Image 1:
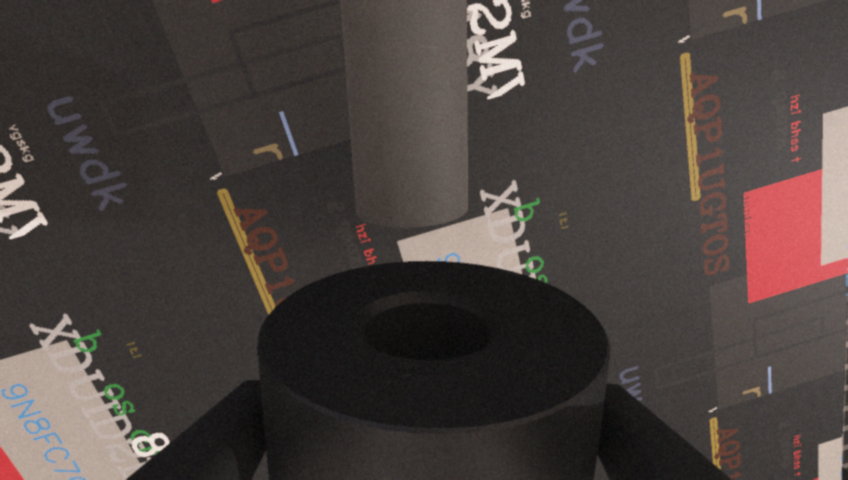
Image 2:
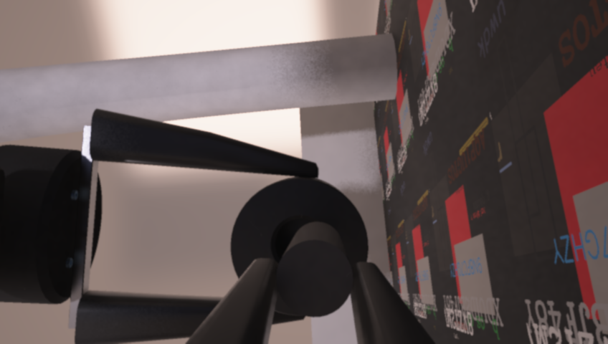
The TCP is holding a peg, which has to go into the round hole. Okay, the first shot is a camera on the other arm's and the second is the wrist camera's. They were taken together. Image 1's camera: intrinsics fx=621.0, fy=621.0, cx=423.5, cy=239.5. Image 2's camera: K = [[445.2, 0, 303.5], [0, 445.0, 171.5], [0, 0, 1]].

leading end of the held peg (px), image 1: (412, 208)
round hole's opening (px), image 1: (427, 321)
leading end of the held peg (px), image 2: (317, 247)

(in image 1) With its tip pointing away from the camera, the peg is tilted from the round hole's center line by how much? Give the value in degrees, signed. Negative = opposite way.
1
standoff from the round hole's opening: 21.7 mm

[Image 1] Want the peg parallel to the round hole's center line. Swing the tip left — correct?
yes
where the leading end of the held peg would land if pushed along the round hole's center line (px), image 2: (317, 239)

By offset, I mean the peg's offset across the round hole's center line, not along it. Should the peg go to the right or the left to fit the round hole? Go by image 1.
It should go to the right.

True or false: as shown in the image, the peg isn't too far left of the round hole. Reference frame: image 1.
False
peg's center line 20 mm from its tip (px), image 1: (408, 110)
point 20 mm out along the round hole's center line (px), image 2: (298, 252)
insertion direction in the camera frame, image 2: [0.03, -0.01, 1.00]
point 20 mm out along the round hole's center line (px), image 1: (428, 229)

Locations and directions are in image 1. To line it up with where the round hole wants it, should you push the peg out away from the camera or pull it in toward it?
Pull in

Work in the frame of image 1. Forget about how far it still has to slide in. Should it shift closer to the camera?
Yes
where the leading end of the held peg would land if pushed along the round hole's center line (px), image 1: (411, 304)
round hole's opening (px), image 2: (300, 244)
